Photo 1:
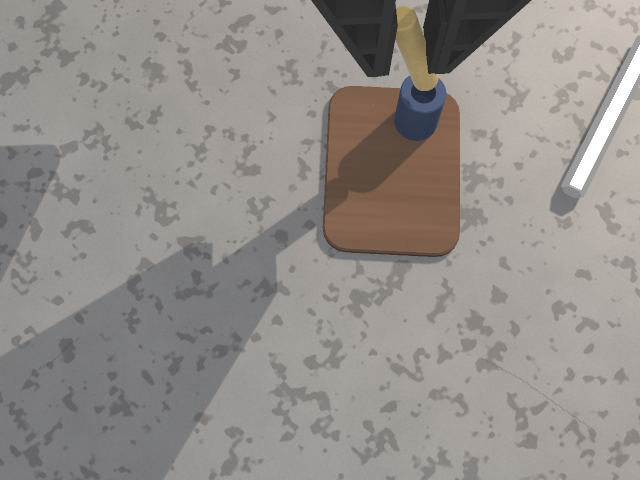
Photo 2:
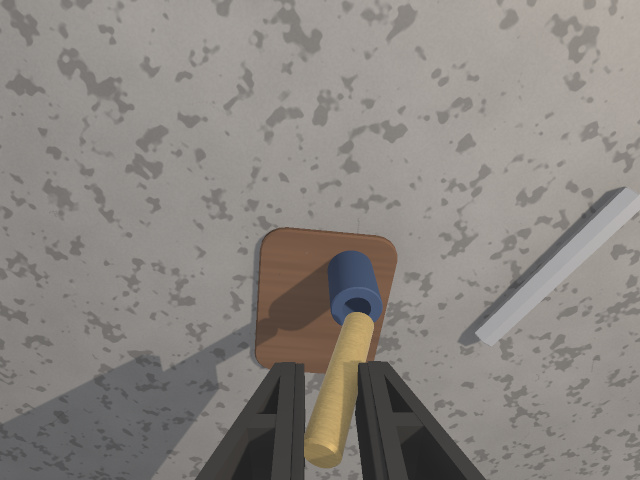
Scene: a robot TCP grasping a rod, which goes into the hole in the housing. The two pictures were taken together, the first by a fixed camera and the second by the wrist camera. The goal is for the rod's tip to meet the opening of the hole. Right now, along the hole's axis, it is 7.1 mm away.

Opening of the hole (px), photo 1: (423, 91)
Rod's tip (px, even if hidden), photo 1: (426, 80)
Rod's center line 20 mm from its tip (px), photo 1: (415, 52)
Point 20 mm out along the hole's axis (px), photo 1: (431, 63)
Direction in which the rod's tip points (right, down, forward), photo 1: [0.27, 0.29, 0.92]
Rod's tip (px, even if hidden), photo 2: (359, 322)
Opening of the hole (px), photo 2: (356, 309)
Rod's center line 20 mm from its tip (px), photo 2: (344, 373)
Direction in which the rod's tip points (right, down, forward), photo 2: [0.28, -0.44, 0.85]
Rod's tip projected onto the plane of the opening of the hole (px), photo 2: (357, 307)
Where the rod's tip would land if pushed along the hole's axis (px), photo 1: (423, 90)

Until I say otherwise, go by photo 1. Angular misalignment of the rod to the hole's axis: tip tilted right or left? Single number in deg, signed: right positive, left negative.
16

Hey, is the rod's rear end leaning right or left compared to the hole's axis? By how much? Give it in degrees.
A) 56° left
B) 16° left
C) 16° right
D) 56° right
B

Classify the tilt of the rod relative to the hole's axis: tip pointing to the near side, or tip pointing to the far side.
Far side

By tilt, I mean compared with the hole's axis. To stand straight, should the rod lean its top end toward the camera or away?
away

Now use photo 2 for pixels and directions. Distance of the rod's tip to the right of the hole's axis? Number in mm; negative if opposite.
0.2
